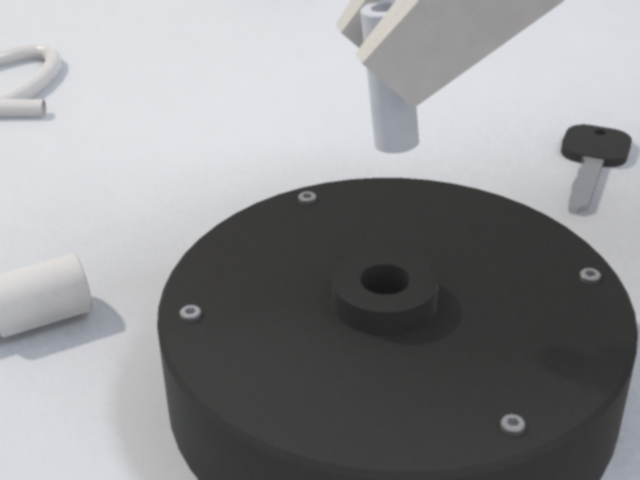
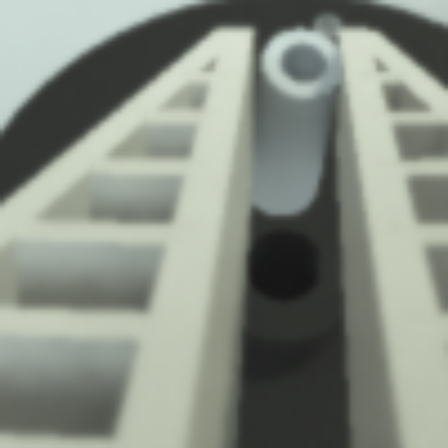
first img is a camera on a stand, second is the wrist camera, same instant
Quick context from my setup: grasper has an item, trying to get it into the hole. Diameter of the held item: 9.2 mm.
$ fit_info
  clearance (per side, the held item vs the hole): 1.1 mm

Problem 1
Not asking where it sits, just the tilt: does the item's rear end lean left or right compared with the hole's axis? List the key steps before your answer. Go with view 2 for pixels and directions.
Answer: Bottom at (280, 183)
20 mm back along its center line: (295, 103)
If it were straight, that would be at (281, 116)
The difference has a component of 13.5 px right
At about 8.72 px/mm, that's 13.5 / 8.72 = 1.5 mm
Its rear end leans asin(1.5 / 20) = 4° that way, so its bottom points left
=> right
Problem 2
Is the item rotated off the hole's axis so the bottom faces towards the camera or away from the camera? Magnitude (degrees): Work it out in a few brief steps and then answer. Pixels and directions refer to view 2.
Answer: If it were straight, the item would be seen about 23° from end-on
It's seen about 28° from end-on
Its rear end leans 28 - 23 = 5° away from the camera, so its bottom points towards the camera
=> towards, 5°
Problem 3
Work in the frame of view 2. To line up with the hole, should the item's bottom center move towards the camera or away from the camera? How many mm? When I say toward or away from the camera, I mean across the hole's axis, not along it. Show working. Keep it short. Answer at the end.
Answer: View 2: bottom at (280, 183), hole at (283, 265)
View 1: bottom at (396, 143), hole at (385, 279)
Let g be the gap along the axis, d the offset away from view 2's camera, and s the offset to the right in view 2
s ≈ -0.9 mm
In view 2 it looks 10.4 mm out along the axis: 0.33 g + 0.94 d + 0.01 s = 10.4
In view 1 it looks 27.8 mm out along the axis: 0.8 g - 0.18 d + 0.57 s = 27.8
Solving: g = 35.1 mm, d = -1.3 mm
=> away, 1.3 mm
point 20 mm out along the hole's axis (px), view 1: (387, 203)
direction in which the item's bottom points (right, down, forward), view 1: [0.12, 0.85, 0.52]
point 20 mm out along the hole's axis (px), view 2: (285, 216)
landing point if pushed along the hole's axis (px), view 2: (277, 273)
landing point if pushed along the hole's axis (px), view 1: (392, 280)
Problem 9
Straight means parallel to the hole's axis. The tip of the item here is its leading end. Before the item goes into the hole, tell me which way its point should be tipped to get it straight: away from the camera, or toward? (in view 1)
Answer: Away
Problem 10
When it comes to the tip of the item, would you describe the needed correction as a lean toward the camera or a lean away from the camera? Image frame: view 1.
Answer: Away
